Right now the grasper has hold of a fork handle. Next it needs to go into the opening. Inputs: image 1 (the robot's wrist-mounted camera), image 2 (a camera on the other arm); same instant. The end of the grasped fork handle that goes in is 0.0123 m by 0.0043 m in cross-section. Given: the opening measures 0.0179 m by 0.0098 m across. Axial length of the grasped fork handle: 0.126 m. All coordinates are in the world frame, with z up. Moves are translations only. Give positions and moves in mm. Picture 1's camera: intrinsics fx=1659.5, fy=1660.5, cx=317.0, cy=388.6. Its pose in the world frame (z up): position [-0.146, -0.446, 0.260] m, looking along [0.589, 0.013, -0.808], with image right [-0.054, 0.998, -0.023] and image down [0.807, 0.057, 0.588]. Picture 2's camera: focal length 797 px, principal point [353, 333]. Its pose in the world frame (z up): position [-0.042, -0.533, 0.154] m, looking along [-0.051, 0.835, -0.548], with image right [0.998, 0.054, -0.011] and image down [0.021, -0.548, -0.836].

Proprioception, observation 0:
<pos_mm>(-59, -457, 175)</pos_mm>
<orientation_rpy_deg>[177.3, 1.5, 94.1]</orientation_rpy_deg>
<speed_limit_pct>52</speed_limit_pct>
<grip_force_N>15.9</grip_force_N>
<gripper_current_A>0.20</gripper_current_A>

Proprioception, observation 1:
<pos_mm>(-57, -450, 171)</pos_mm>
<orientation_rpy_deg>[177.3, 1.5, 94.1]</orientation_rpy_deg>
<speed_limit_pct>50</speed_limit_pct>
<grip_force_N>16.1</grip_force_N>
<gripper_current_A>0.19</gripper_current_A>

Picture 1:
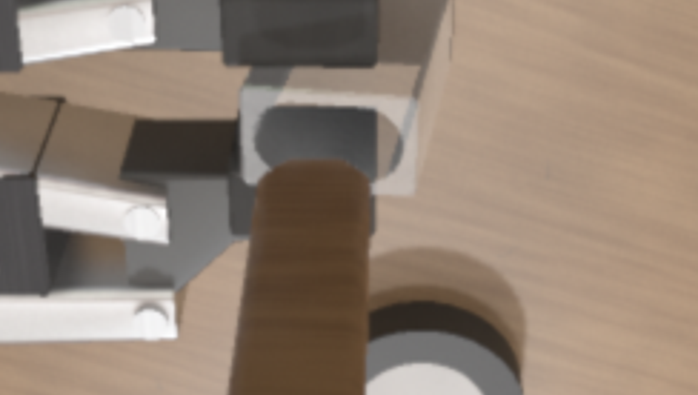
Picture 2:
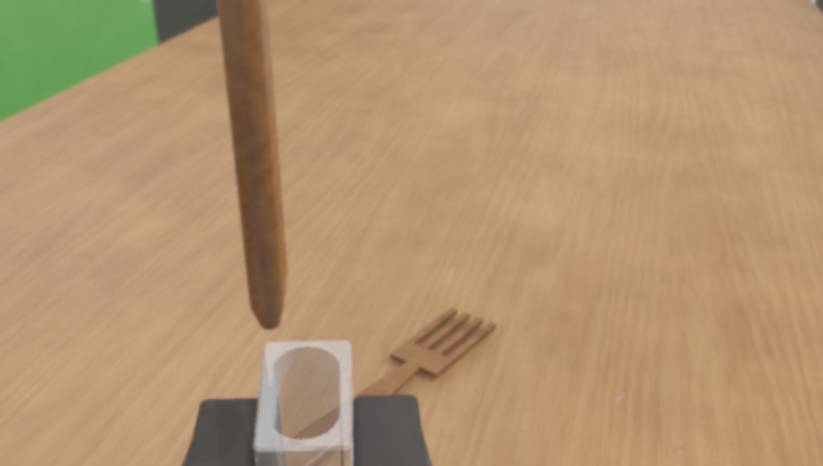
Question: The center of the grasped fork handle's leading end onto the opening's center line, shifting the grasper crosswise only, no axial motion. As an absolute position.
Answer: (-53, -451, 171)
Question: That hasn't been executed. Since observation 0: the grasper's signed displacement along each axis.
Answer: (2, 7, -4)
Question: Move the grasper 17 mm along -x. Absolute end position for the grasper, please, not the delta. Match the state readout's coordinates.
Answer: (-74, -450, 171)
